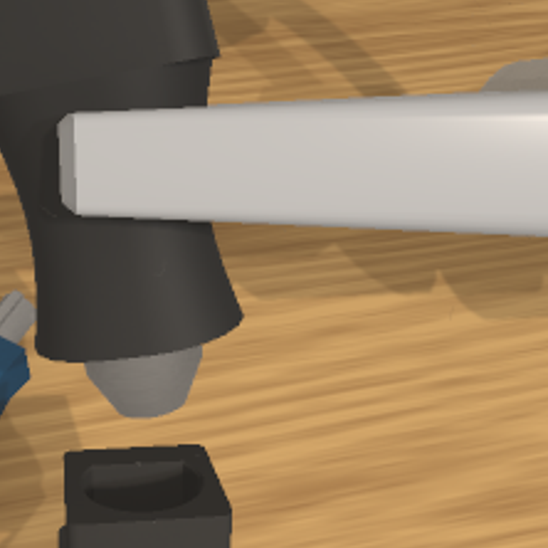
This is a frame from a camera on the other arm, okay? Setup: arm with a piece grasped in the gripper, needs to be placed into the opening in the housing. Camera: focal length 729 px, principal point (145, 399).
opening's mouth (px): (141, 480)
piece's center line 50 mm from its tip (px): (84, 31)
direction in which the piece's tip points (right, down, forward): [0.17, 0.91, 0.39]
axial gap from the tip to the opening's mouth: 12 mm
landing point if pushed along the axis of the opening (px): (151, 474)
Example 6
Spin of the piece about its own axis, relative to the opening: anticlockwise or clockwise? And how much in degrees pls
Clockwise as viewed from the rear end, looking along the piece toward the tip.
clockwise, 16°
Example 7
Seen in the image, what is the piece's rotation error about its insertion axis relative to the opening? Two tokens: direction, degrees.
clockwise 16
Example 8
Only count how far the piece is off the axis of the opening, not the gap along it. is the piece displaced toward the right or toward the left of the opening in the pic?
toward the right
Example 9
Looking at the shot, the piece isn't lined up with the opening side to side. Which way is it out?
Right
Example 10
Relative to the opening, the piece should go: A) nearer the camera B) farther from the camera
A
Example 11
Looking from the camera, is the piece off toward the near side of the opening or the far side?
Far side
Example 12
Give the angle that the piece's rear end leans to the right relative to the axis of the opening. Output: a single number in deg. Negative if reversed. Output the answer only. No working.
-10
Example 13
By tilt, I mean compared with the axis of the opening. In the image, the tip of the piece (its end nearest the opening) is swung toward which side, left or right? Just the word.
right
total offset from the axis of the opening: 3 mm
